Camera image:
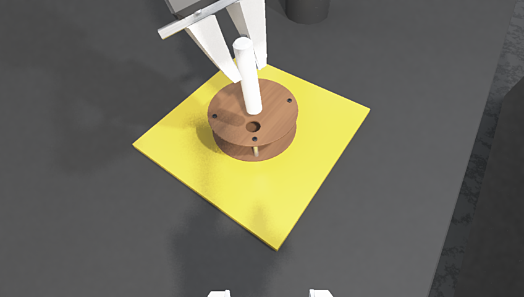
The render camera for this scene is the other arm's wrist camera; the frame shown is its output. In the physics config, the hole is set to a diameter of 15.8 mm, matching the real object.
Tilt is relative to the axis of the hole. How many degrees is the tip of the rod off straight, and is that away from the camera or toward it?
3°, toward the camera

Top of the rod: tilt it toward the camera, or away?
Toward

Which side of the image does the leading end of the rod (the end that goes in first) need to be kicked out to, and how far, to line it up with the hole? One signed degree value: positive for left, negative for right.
4°

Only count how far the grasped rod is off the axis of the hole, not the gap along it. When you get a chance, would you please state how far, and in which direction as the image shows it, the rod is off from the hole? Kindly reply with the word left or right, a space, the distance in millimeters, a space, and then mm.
right 3 mm
